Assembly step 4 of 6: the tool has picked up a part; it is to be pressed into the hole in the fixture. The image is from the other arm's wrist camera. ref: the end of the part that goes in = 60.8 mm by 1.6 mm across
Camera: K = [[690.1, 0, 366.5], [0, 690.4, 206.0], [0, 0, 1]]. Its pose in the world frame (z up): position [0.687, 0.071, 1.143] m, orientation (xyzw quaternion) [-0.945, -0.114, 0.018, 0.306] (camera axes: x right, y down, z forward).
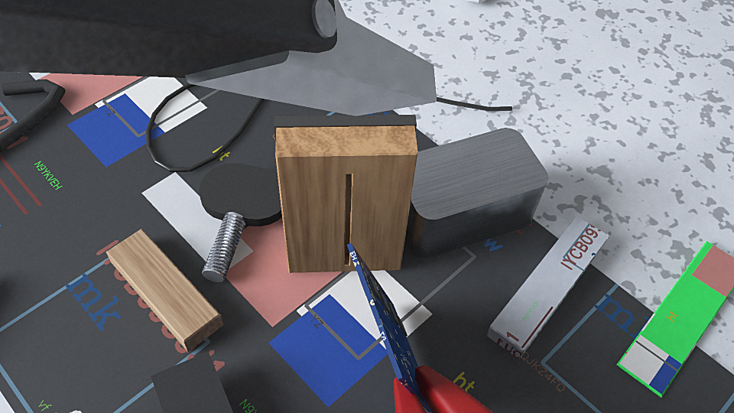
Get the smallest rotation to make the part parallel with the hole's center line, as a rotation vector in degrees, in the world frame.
[-1, 0, -16]

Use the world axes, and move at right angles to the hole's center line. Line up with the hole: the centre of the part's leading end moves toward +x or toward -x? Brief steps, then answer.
Move to the right ≈ -8.1 mm, along [0.96, 0.28, 0.06]
Move away from the viewer ≈ -5.5 mm, along [0.05, 0.02, -1.00]
x: -8.1 × 0.96 + -5.5 × 0.05 = -8.1 mm
So: -x

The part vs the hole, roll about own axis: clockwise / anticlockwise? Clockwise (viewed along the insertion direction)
anticlockwise

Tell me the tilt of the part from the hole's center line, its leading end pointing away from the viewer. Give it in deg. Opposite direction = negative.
-2

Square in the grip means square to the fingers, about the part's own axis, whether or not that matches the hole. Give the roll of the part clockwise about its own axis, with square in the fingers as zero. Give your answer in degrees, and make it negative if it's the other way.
-19

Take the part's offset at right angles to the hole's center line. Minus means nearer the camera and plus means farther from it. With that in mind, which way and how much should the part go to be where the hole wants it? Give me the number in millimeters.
-5.5 mm

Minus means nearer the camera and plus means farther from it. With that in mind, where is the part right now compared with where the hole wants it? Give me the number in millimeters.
+5.5 mm

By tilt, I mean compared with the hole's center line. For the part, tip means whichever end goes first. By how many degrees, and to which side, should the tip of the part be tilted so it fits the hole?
16° to the right

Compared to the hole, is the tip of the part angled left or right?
Left.

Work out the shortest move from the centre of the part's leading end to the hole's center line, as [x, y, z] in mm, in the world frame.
[-8.1, -2.3, 5.1]

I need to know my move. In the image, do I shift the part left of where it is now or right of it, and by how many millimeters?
Left of it, 8.1 mm

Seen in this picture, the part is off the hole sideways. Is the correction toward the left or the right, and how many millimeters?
Toward the left, 8.1 mm
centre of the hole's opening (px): (347, 224)
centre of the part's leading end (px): (372, 277)
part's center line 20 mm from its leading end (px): (390, 324)

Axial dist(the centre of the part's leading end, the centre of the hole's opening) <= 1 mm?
no
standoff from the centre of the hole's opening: 20.5 mm
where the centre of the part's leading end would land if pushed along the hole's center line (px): (369, 231)
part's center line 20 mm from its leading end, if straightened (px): (375, 326)
